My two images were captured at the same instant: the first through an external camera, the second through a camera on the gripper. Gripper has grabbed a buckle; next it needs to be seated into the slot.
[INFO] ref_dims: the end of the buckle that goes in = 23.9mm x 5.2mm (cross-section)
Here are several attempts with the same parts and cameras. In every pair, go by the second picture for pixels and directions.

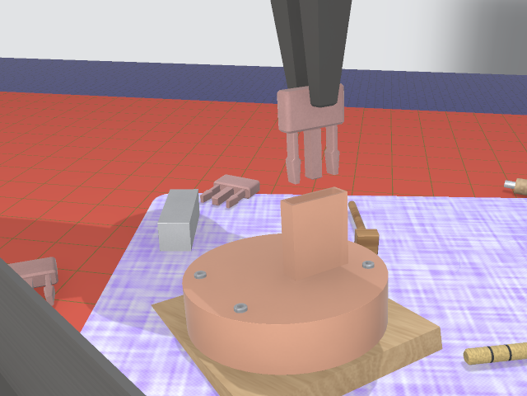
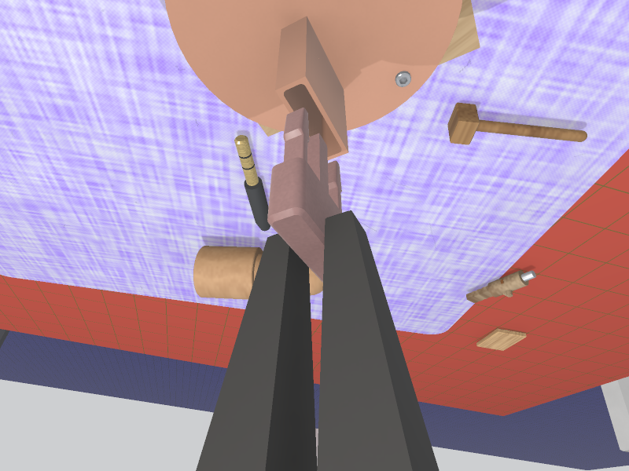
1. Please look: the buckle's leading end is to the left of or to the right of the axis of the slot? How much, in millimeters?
0.0 mm
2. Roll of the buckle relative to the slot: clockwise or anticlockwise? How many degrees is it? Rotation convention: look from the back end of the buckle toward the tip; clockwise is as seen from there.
0°
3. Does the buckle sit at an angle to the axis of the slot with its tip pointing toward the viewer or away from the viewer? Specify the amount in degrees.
0°
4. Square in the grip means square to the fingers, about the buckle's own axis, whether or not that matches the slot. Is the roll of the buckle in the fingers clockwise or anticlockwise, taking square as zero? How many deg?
0°
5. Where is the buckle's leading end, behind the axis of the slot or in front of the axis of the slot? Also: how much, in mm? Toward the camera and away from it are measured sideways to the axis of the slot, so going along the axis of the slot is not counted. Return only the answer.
0.0 mm
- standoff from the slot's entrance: 7.7 mm

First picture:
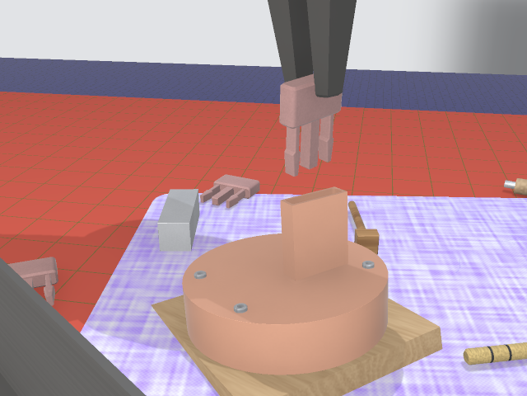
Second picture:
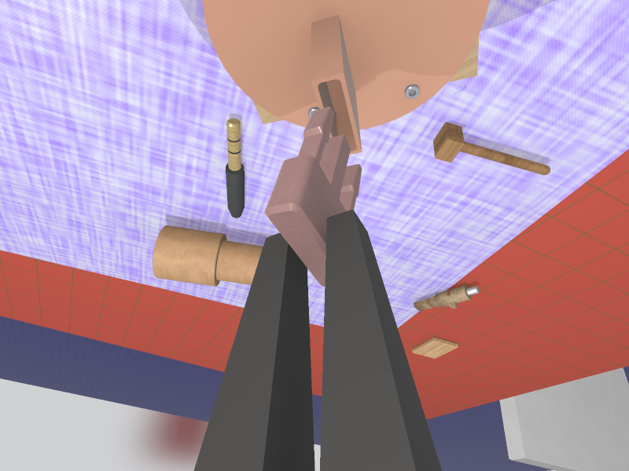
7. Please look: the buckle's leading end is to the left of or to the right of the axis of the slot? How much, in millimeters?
0.3 mm left
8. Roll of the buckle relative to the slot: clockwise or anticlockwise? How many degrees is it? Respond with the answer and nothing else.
11° anticlockwise
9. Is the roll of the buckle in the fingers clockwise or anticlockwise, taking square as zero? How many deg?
1° clockwise
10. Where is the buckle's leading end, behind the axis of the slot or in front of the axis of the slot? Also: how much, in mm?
2.3 mm in front
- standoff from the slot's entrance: 12.9 mm

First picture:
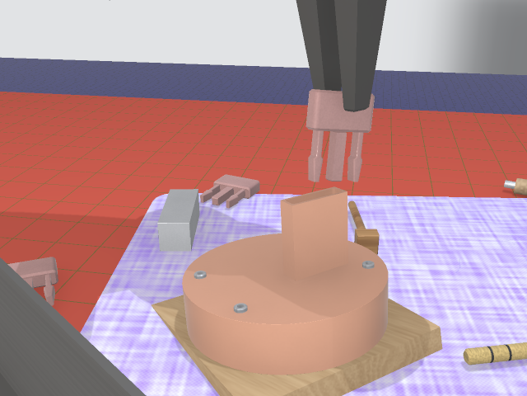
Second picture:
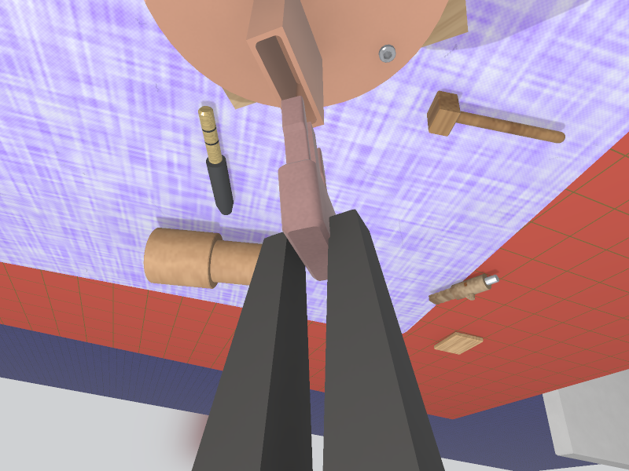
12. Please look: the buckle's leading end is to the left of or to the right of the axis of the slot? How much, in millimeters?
4.0 mm right
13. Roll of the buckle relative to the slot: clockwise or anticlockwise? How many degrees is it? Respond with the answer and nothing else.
6° clockwise
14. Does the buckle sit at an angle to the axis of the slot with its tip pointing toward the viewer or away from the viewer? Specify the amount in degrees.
8° toward
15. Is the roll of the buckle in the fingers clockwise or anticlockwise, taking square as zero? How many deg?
13° clockwise
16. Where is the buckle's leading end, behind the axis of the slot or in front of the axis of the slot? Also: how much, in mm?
9.1 mm behind
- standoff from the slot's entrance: 4.5 mm

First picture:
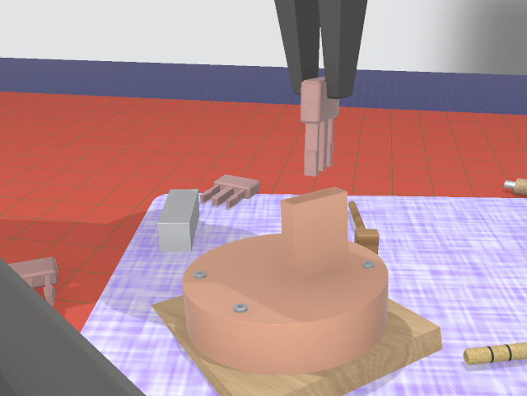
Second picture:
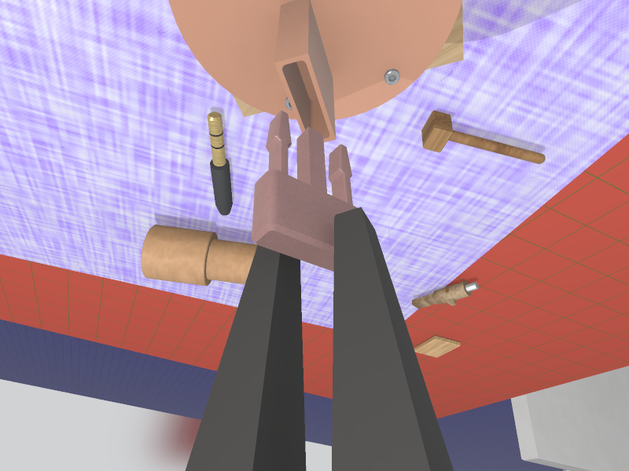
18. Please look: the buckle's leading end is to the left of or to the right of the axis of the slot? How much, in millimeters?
0.7 mm right
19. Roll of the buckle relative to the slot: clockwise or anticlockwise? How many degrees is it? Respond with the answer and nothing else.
36° anticlockwise
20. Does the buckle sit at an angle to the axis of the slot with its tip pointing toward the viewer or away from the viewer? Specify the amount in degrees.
4° toward
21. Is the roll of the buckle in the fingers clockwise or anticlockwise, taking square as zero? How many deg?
26° anticlockwise
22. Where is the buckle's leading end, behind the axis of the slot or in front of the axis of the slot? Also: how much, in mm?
2.4 mm behind
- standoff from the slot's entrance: 10.4 mm
